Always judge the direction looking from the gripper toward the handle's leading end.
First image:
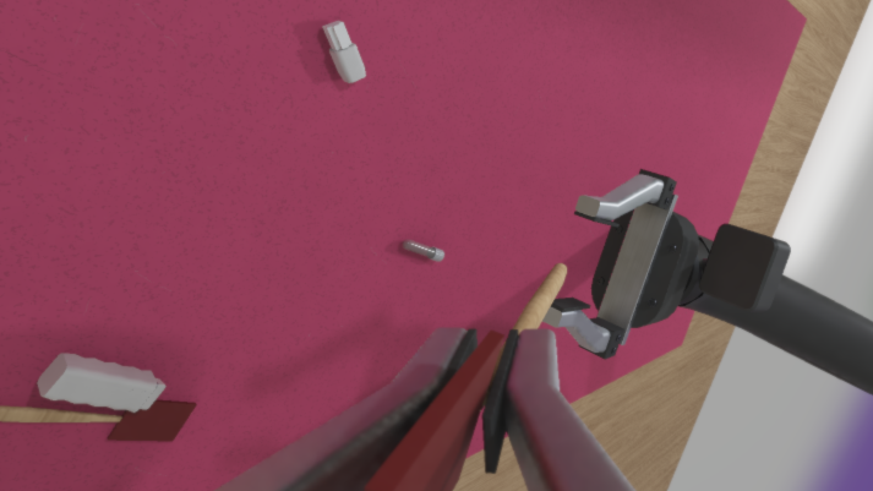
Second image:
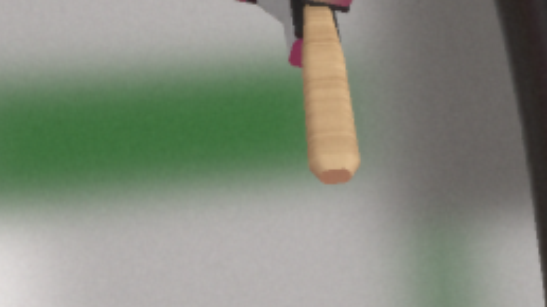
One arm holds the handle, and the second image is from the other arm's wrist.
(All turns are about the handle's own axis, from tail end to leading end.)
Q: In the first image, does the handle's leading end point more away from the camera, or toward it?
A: Away
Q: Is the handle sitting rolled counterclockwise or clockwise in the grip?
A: Clockwise
